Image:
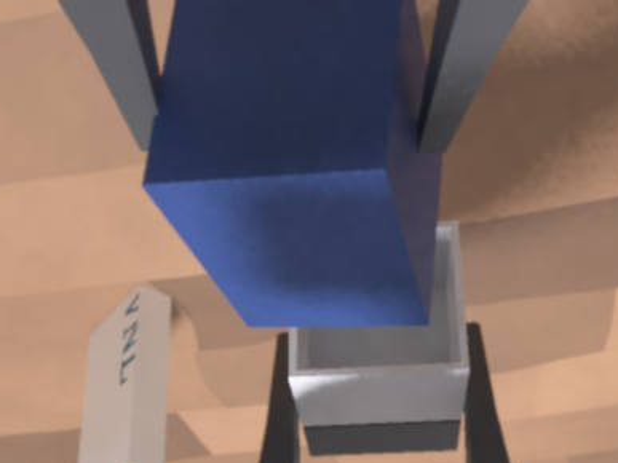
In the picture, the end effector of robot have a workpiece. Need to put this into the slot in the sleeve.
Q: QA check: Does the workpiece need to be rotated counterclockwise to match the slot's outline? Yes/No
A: Yes
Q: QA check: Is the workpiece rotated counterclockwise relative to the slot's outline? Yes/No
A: No
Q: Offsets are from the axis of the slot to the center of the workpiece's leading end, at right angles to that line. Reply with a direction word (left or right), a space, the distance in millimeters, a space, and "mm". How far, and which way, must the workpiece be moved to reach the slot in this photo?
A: right 5.5 mm
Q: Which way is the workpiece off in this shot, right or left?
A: It's off to the left.
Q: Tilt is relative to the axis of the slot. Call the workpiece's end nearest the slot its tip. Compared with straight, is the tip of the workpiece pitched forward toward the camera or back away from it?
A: The tip is pitched back away from the camera.
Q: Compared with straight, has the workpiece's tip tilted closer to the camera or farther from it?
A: Farther from the camera.
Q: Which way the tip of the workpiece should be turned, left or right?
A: It should be turned to the left.
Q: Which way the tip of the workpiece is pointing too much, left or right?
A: It points too much to the right.
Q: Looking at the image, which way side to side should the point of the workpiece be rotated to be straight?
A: Left
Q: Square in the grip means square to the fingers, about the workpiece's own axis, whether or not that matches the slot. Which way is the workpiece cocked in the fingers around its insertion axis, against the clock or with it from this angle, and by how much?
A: With the clock, 6.9°
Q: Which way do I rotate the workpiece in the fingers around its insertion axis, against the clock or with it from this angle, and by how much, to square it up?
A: Against the clock, 6.9°
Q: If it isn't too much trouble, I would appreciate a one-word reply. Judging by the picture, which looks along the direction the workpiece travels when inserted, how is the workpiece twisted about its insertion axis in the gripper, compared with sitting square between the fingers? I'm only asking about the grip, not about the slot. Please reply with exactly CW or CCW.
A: CW
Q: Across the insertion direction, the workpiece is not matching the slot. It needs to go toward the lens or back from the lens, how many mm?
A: Back from the lens, 6.8 mm.
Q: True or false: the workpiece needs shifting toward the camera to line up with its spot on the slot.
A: False
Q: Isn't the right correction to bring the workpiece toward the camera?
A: No
